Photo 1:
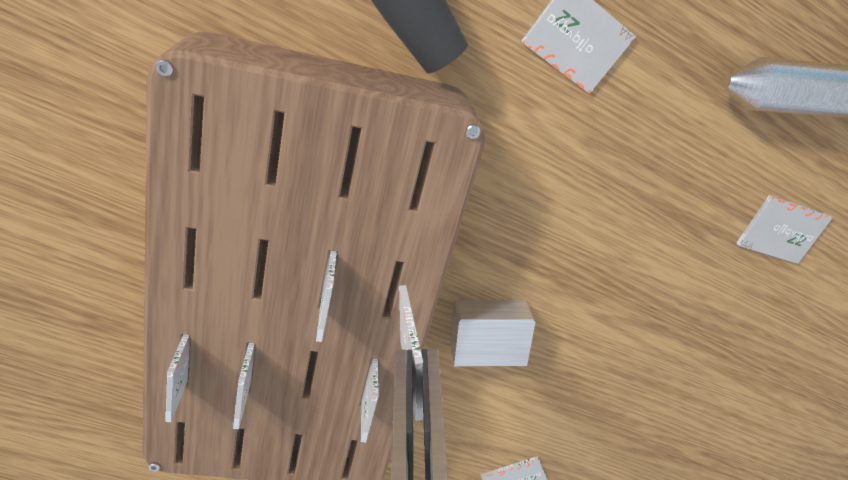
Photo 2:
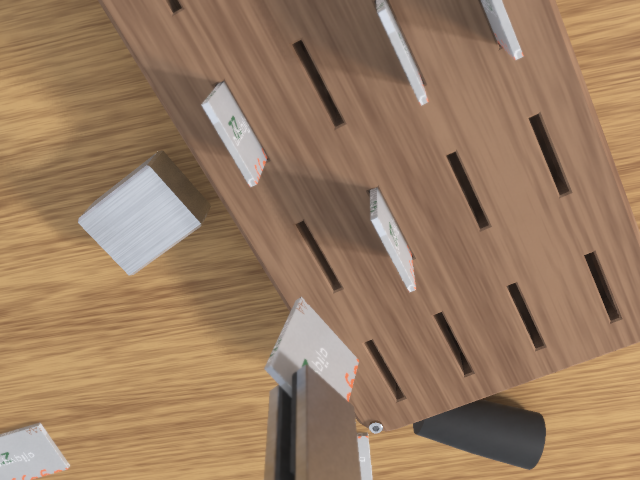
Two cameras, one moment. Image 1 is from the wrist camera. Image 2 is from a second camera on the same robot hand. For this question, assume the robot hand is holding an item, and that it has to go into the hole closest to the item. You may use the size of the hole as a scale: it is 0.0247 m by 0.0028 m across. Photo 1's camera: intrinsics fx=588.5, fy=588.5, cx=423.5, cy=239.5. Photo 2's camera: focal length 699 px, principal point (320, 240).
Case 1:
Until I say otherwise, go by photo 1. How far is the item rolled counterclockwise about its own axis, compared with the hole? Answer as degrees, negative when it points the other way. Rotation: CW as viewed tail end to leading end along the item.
14
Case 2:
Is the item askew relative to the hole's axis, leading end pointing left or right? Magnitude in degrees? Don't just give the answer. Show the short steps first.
Leading end at (403, 314)
30 mm back along its center line: (418, 387)
If it were straight, that would be at (408, 380)
The difference has a component of 9.6 px right
At about 3.64 px/mm, that's 9.6 / 3.64 = 2.6 mm
Its tail end leans asin(2.6 / 30) = 5° that way, so its leading end points left
Final answer: Left, 5 deg
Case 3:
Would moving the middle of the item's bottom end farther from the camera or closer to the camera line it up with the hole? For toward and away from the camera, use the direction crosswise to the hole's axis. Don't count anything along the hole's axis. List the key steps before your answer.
Photo 1: leading end at (403, 314), hole at (393, 290)
Photo 2: leading end at (327, 330), hole at (318, 257)
Let g be the gap along the axis, d the offset away from photo 1's camera, and s the offset to the right in photo 1
s ≈ 2.9 mm
In photo 1 it looks 7.5 mm out along the axis: 0.57 g + 0.82 d - 0.01 s = 7.5
In photo 2 it looks 19.1 mm out along the axis: 0.46 g - 0.58 d + 0.68 s = 19.1
Solving: g = 26.0 mm, d = -8.9 mm
Final answer: Farther
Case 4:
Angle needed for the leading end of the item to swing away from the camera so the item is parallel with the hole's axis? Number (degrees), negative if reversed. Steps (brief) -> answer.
If it were straight, the item would be seen about 37° from end-on
It's seen about 43° from end-on
Its tail end leans 43 - 37 = 6° farther from the camera, so its leading end points closer to the camera
Final answer: 6
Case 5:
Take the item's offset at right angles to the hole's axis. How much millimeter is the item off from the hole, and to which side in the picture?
2.9 mm to the right
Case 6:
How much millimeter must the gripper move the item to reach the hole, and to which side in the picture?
2.9 mm to the left
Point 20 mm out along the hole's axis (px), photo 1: (394, 325)
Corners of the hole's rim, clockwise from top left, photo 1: (396, 262), (404, 263), (389, 318), (382, 317)
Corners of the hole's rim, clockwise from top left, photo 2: (295, 225), (303, 221), (341, 288), (333, 291)
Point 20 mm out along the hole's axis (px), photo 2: (314, 290)
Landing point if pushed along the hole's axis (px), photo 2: (332, 282)
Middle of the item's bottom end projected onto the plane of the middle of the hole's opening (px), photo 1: (399, 269)
